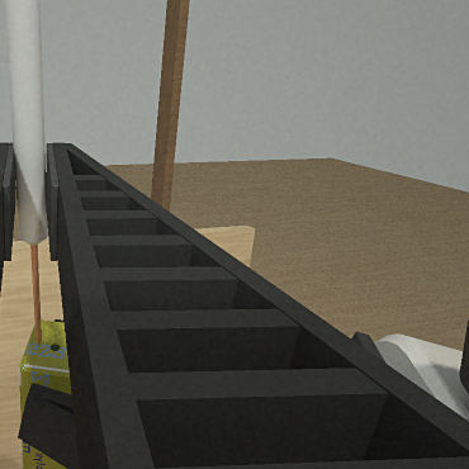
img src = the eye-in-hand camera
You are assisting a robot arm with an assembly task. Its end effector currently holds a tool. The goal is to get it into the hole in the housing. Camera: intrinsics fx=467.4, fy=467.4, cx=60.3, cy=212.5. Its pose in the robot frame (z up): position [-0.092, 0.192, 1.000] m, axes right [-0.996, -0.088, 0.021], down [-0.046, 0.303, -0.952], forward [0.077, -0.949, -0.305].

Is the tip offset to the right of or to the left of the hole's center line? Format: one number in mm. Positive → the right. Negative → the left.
-4.9
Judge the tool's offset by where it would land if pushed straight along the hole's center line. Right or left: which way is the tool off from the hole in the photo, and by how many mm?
Left, 4.9 mm
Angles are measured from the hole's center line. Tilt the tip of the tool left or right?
Left
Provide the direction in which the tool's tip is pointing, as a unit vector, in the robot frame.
[-0.02, -0.18, -0.98]
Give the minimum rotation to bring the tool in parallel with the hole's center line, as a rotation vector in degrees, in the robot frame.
[3, -1, 0]
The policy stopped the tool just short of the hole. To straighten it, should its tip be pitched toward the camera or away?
Its tip should be pitched toward the camera.
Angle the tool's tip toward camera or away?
toward
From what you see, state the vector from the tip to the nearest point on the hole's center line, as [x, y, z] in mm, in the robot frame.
[-5.0, -0.2, 0.0]
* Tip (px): x=39, y=345
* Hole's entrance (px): x=55, y=346
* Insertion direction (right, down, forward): [-0.01, 0.91, 0.42]
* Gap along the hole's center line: 0.2 mm
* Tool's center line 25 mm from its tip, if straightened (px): x=38, y=276
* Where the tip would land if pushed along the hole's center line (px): x=39, y=346
